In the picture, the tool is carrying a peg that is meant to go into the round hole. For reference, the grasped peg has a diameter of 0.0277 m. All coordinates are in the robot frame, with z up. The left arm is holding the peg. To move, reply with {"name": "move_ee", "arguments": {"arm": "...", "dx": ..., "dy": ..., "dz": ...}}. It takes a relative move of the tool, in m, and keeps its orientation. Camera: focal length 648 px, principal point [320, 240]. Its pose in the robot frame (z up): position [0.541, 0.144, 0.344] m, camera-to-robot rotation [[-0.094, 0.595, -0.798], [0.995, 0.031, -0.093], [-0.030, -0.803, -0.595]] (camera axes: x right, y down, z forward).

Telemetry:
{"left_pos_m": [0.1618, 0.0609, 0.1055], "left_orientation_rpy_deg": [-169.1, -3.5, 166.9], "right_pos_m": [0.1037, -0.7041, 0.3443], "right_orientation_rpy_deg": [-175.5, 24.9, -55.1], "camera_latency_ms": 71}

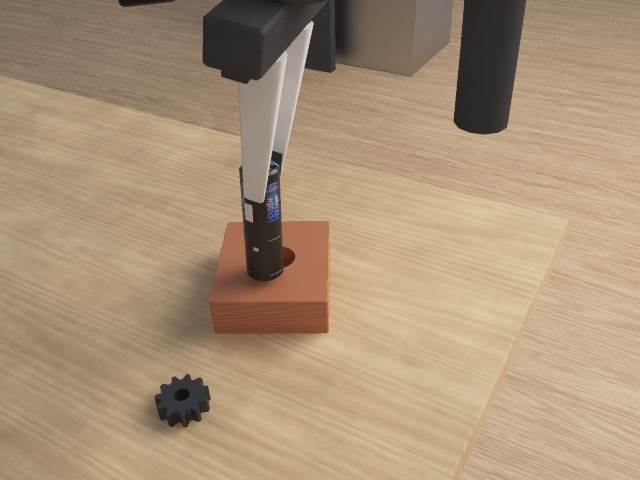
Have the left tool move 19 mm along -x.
{"name": "move_ee", "arguments": {"arm": "left", "dx": -0.0190, "dy": 0.0000, "dz": 0.0000}}
